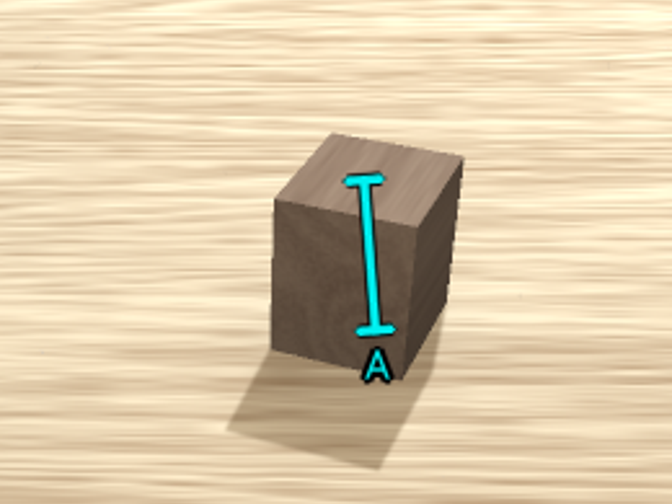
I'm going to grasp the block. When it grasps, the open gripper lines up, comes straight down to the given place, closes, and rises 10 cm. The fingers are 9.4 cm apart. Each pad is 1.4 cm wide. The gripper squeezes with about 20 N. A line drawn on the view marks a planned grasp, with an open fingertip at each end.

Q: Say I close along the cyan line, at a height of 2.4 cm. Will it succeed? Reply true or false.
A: true
